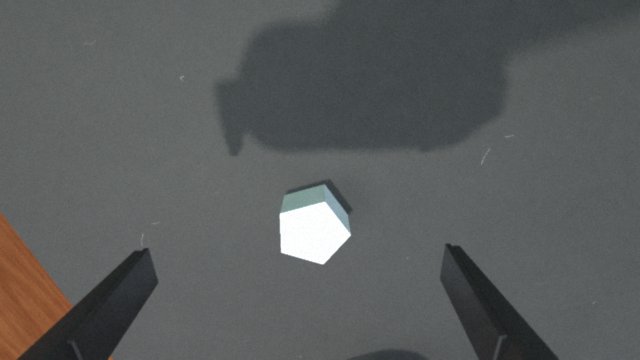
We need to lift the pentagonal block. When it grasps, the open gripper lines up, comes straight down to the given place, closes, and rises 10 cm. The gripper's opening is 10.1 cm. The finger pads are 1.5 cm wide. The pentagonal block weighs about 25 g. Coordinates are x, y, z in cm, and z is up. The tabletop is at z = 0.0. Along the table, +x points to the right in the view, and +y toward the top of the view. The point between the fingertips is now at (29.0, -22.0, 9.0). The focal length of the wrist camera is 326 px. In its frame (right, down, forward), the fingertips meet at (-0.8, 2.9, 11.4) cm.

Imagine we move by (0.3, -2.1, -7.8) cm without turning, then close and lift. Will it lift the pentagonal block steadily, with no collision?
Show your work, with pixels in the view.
Open fingertips: (228, 209) and (398, 206)
Their height above the table: 1.3 cm
Way in: clear.
The fingers overlap it by 1.1 cm from their tips.
Width at the pads: 3.6 cm
Once gripped, the pads press on it about 20° from head-on.
Weight: about 25 g
Center of mass: (312, 223), 1.2 cm horizontally from the middle of where it's gripped
The pads can hold that.
Answer: Yes.

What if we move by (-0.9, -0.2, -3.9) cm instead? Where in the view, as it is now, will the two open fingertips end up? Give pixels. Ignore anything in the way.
(176, 214) and (393, 210)

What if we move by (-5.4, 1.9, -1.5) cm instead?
(18, 197) and (288, 192)

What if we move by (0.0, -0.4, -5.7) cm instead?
(208, 199) and (403, 196)

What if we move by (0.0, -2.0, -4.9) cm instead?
(207, 234) and (404, 231)

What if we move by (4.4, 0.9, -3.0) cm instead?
(287, 203) and (526, 199)

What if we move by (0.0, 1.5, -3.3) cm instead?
(184, 187) and (420, 183)
